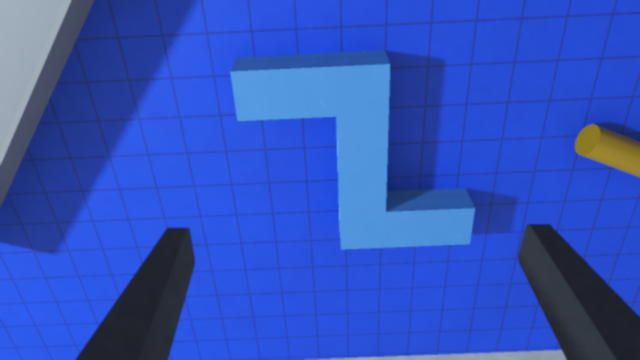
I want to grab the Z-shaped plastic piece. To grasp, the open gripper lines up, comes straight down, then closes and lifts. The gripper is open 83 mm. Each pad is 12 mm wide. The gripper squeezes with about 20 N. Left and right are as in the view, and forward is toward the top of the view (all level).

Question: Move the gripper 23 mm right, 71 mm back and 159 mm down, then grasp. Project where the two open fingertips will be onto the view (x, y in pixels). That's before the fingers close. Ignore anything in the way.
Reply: [302, 166] and [441, 165]

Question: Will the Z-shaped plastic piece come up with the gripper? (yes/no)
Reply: yes

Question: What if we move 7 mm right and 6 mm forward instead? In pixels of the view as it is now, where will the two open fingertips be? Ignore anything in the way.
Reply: [217, 224] and [555, 221]

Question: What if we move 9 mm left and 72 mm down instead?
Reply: [209, 121] and [431, 119]

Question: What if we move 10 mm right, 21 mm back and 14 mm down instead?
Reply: [246, 269] and [525, 266]

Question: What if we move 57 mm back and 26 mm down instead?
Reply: [229, 322] and [462, 319]

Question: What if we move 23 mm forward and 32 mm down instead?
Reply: [204, 107] and [499, 105]
